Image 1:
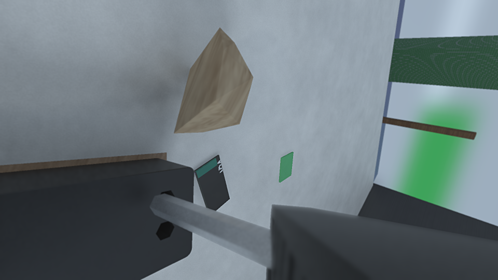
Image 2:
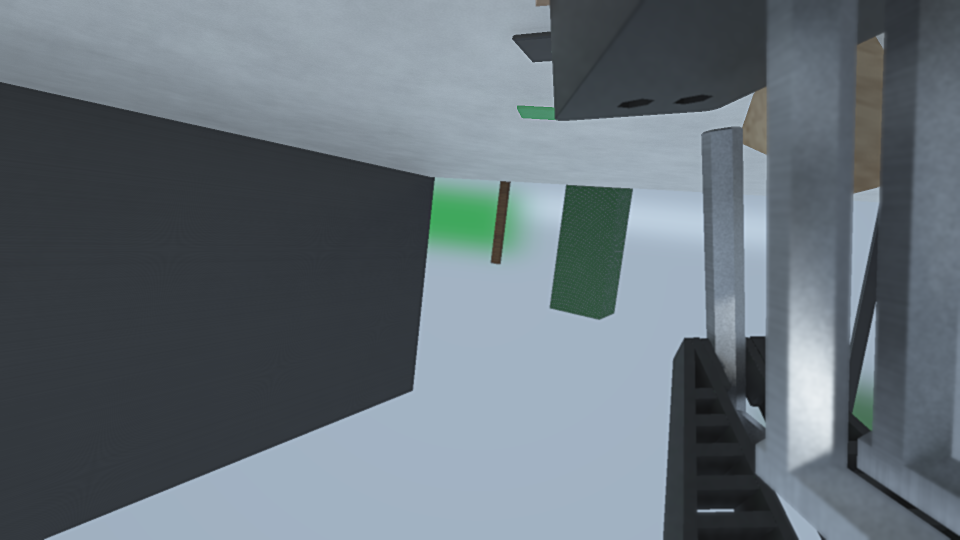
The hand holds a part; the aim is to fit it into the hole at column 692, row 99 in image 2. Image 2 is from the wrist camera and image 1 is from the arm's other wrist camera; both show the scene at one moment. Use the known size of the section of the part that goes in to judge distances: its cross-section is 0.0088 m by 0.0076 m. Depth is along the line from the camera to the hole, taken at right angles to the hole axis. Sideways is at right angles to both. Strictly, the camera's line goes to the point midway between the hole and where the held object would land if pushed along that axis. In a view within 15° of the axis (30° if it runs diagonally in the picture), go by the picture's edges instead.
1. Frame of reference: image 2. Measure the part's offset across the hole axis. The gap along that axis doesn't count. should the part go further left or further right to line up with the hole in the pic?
further left
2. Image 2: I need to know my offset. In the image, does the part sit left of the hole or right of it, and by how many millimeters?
Right of it, 6 mm
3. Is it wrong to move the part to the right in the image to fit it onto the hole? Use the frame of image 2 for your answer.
Yes
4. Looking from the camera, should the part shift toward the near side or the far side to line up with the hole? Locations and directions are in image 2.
Far side
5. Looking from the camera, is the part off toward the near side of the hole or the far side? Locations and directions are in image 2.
Near side
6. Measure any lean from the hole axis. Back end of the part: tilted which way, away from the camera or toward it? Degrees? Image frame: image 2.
Away from the camera, 4°
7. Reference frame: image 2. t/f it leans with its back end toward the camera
false
